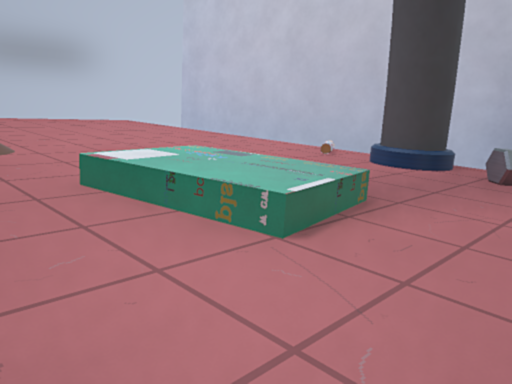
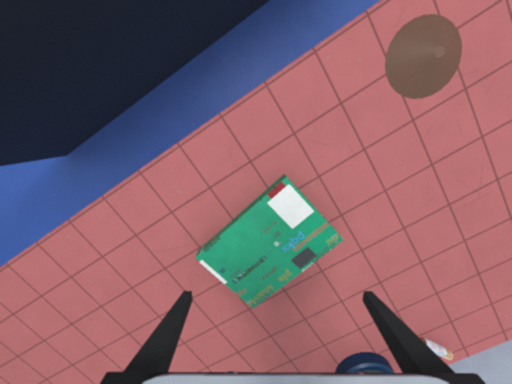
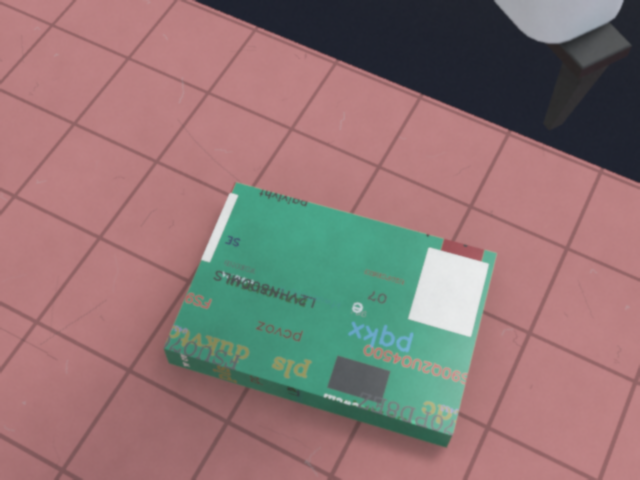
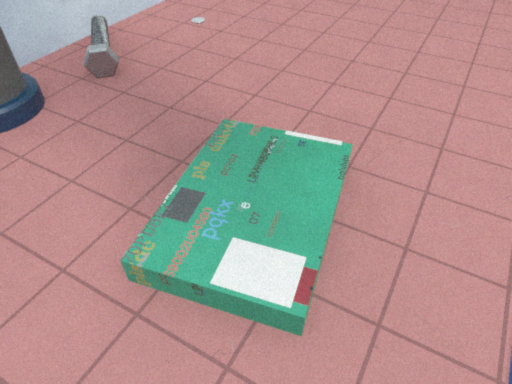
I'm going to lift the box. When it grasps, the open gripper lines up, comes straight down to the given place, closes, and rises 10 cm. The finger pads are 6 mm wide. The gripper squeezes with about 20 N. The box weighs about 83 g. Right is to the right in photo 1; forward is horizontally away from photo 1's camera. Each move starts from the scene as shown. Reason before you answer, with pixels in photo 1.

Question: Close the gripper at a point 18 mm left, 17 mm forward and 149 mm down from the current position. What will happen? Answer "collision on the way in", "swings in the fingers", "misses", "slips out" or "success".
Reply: Open fingertips: (105, 138) and (84, 153)
Their height above the table: 26 mm
Way in: clear.
Between the pads: nothing. They close 6 mm short of it.
Answer: misses

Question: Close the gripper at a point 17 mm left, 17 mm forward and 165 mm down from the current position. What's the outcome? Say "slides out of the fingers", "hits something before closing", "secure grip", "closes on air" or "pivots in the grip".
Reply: Open fingertips: (107, 160) and (87, 182)
Their height above the table: 11 mm
Way in: clear.
The fingers overlap it by 10 mm from their tips.
They meet a corner or a slope.
That's too steep for friction to hold.
Answer: slides out of the fingers
